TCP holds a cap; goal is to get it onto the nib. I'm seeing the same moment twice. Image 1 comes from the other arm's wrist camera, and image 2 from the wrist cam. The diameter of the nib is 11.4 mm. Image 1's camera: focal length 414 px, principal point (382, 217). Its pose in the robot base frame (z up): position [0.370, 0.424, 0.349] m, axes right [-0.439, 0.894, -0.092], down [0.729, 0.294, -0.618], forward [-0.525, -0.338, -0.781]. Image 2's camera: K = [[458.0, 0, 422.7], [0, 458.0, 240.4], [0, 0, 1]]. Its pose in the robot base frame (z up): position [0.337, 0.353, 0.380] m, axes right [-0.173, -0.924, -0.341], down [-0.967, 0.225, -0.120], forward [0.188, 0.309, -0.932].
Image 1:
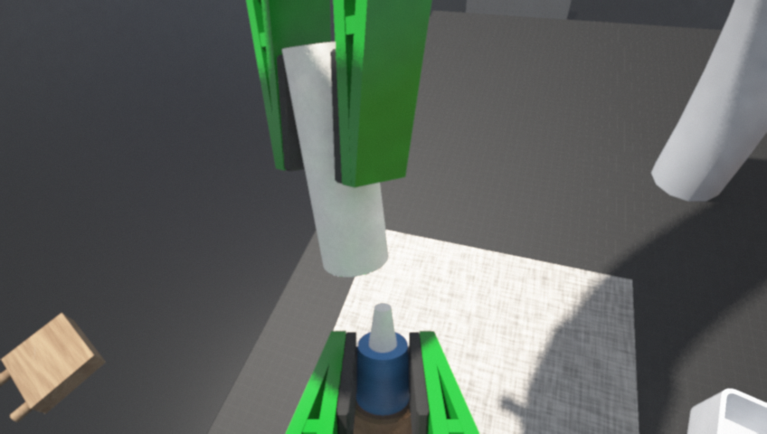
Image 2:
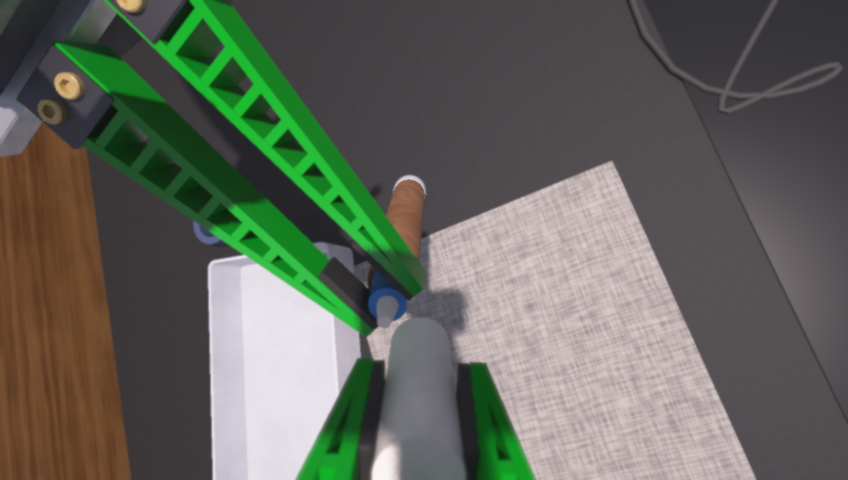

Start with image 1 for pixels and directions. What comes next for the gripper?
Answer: Swing the cap's back end 7° right and 4° away from the camera, pivoting on its leading end. Shift the cap 5.3 mm right and 7.6 mm towards the camera. Then guide it straight on.
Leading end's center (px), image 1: (356, 260)
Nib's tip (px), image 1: (382, 307)
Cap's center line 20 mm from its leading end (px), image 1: (341, 168)
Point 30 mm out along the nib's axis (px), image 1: (382, 155)
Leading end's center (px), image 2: (420, 343)
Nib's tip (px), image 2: (384, 322)
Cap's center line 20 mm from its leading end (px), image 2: (419, 391)
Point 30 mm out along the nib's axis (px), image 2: (367, 408)
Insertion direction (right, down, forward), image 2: [0.03, -0.38, 0.93]
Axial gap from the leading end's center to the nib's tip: 6.7 mm
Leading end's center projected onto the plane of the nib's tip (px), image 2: (420, 327)
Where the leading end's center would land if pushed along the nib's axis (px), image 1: (356, 289)
